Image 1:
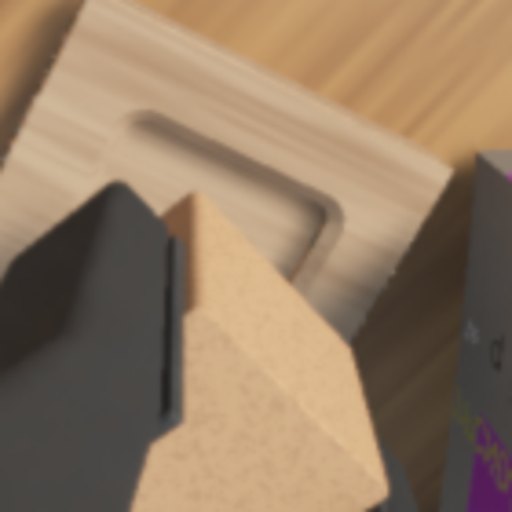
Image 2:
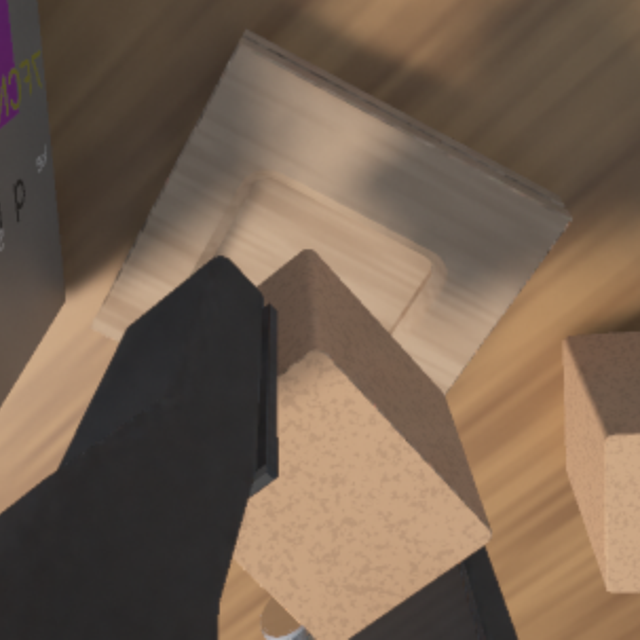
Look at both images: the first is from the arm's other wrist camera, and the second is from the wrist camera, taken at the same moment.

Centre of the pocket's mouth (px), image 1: (194, 246)
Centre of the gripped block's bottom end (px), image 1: (203, 330)
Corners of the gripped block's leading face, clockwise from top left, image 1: (46, 302), (196, 185), (355, 353), (208, 453)
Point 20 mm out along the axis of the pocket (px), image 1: (210, 310)
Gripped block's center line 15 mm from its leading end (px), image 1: (205, 406)
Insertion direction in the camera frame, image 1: [-0.08, -0.18, 0.98]
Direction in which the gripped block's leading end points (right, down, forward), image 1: [0.00, -0.25, 0.97]
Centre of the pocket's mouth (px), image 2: (311, 286)
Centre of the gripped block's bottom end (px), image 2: (313, 374)
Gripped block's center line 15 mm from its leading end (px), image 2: (319, 444)
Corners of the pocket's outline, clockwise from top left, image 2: (260, 176), (440, 269), (359, 389), (188, 303)
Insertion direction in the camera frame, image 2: [0.08, -0.32, 0.94]
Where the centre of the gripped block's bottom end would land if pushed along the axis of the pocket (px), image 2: (320, 283)
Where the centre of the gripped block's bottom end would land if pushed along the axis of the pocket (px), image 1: (185, 251)
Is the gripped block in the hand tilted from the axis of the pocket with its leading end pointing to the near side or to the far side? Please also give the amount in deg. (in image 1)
3° to the near side
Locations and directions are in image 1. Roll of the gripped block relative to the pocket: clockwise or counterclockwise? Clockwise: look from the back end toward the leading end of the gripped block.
Clockwise
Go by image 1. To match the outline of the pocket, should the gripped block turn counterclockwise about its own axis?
Yes
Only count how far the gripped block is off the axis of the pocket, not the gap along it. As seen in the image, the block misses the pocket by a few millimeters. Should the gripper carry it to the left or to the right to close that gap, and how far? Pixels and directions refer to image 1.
To the right, 1.4 mm
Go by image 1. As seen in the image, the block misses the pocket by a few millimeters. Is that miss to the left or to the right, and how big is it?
To the left, 1.4 mm
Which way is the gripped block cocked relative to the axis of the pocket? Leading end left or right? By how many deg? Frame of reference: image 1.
5° right
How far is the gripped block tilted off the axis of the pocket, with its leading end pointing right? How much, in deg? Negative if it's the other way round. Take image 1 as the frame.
+5
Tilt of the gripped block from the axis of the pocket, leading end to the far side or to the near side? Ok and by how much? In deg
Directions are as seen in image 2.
5° to the far side
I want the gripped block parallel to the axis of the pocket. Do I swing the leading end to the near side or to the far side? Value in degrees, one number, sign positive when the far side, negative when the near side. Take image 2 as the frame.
-5
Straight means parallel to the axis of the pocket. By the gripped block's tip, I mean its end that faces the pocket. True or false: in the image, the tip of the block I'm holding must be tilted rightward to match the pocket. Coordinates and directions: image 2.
True
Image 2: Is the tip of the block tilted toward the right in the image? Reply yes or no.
no
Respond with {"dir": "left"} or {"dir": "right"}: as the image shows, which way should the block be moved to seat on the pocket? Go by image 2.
{"dir": "left"}
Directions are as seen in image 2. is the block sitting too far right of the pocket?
yes
